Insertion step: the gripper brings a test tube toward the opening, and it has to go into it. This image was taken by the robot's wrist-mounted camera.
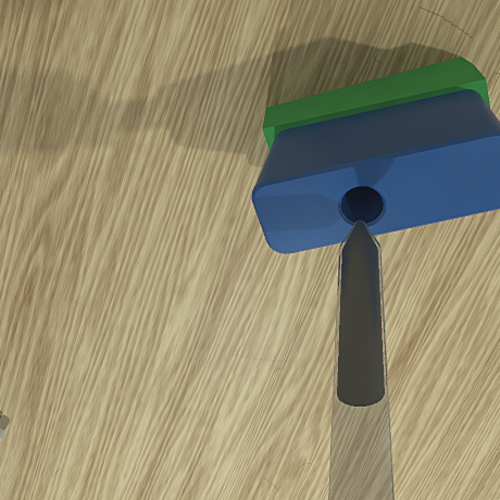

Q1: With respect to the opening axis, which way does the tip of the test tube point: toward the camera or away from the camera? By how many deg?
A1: 11 deg toward
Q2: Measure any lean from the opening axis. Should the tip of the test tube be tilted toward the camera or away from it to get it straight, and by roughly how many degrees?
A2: Away from the camera, 11°
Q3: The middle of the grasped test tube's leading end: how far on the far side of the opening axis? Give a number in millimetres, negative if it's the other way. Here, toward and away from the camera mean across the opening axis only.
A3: +2.5
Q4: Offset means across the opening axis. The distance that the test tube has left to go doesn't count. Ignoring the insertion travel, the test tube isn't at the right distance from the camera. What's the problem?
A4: It's too far from the camera.
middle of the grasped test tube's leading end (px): (360, 223)
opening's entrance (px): (362, 206)
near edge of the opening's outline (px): (362, 187)
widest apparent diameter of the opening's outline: 43 px
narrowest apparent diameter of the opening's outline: 37 px
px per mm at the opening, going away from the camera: 2.4
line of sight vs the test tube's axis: 43 deg
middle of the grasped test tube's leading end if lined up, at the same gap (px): (362, 217)
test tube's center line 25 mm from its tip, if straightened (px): (359, 266)
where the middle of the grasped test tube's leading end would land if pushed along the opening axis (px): (360, 212)
